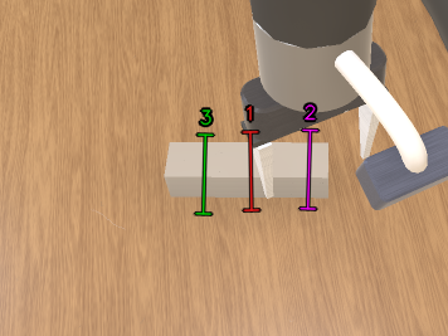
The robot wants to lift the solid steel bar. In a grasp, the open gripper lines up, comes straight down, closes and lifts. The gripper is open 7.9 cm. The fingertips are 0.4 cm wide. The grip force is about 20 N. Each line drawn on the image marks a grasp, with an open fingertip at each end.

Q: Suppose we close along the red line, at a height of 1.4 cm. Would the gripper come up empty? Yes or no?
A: No
